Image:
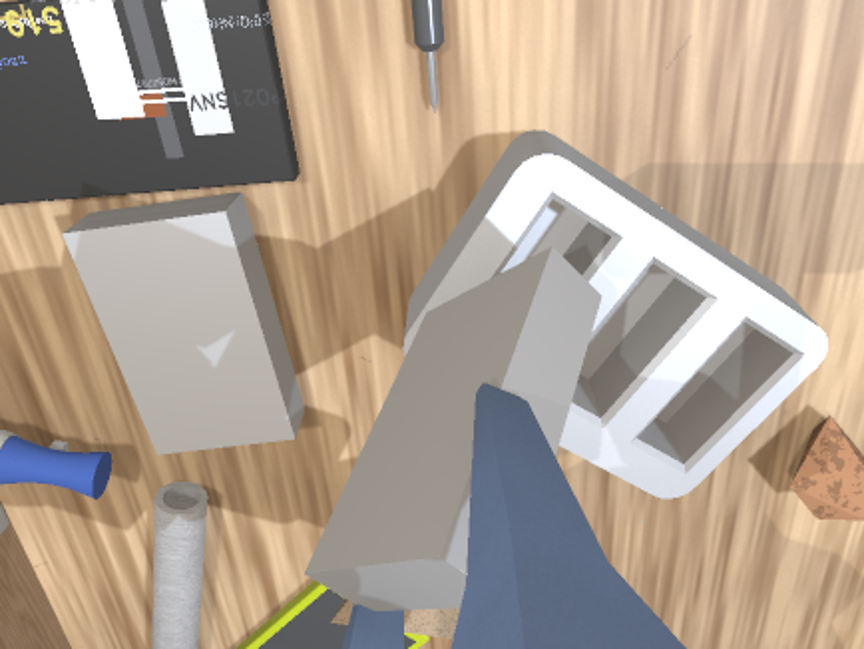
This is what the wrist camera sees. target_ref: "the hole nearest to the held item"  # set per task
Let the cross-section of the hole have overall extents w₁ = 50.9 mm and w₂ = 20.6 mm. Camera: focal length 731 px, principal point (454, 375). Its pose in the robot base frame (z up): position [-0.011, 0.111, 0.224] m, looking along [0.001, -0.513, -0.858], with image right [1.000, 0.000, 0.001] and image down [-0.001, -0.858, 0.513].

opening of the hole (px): (530, 292)
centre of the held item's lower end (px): (507, 305)
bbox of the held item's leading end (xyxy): [426, 246, 602, 352]
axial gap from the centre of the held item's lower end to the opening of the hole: 17.8 mm
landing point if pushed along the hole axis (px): (504, 278)

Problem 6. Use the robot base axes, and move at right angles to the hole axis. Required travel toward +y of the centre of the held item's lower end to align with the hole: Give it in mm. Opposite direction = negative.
-4.3

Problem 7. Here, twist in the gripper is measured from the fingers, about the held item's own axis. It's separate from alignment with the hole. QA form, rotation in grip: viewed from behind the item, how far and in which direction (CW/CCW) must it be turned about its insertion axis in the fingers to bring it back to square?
21° CCW

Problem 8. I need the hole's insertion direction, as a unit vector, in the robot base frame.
[0.00, 0.00, -1.00]

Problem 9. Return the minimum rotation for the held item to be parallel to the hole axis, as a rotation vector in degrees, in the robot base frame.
[-23, 19, 0]

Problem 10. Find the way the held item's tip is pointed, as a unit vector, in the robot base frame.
[0.32, 0.38, -0.87]

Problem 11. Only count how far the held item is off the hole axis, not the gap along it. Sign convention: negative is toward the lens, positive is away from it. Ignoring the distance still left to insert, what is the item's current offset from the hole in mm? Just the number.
-5.8

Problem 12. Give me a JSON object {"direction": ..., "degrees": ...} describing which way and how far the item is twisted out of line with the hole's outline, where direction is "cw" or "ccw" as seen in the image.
{"direction": "cw", "degrees": 14}

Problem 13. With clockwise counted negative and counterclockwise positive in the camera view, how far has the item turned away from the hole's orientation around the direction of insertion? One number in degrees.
-14°

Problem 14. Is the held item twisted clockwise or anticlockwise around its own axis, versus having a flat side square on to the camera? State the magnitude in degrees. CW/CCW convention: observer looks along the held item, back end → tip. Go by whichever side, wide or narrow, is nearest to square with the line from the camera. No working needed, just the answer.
32° clockwise

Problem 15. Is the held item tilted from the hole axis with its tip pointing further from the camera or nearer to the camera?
nearer

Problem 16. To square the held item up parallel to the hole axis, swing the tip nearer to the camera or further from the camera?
further
